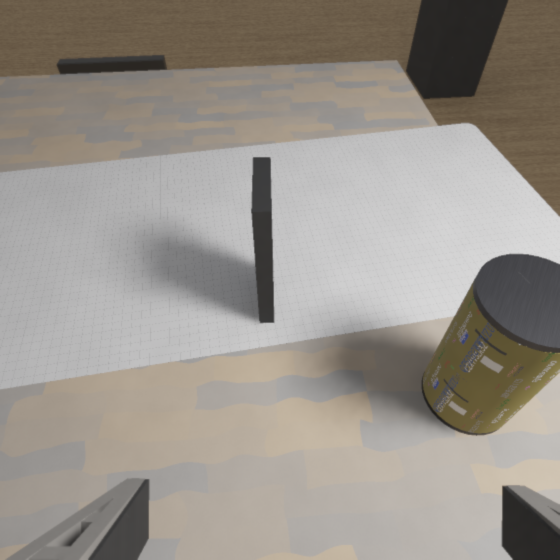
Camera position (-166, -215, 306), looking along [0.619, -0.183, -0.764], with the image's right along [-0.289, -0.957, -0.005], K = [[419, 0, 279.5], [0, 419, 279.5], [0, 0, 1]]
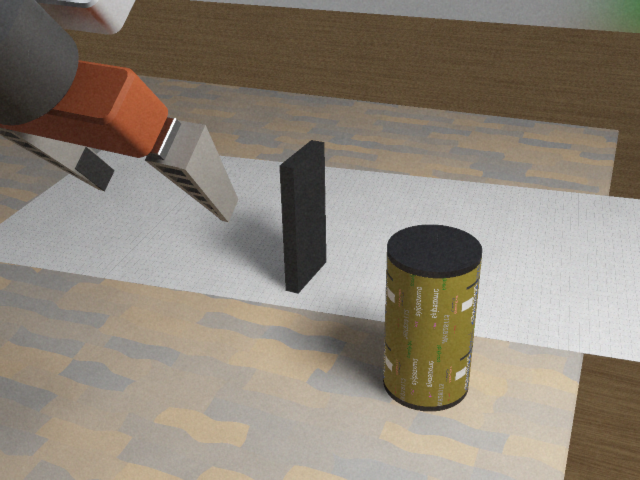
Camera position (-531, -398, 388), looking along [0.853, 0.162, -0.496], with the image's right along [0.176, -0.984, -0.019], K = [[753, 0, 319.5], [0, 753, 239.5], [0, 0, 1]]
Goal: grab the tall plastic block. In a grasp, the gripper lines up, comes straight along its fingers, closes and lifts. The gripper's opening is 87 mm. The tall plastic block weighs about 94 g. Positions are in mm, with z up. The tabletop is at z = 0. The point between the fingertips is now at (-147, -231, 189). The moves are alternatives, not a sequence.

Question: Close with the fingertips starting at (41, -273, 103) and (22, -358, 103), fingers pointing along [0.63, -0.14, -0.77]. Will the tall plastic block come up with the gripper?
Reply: No.

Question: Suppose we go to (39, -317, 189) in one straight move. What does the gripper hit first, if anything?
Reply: Nothing

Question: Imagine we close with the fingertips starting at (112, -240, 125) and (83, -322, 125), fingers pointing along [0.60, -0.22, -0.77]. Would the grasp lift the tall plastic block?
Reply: Yes.

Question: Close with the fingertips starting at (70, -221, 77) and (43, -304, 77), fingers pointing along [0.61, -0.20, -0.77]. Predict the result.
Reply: It's held firmly, and lifts cleanly.

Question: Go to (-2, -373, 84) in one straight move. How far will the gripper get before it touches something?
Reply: About 137 mm

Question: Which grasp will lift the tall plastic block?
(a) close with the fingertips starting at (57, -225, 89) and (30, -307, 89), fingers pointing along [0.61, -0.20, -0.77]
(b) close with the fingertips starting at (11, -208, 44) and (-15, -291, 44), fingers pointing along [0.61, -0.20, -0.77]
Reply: (a)

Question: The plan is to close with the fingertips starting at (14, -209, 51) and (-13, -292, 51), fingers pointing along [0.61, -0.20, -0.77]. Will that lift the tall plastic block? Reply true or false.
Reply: false

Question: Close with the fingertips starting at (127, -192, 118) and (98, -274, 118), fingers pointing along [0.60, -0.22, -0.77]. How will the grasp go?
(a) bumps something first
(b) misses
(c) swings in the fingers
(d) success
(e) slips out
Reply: a

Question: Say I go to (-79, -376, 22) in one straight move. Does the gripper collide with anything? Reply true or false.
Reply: true
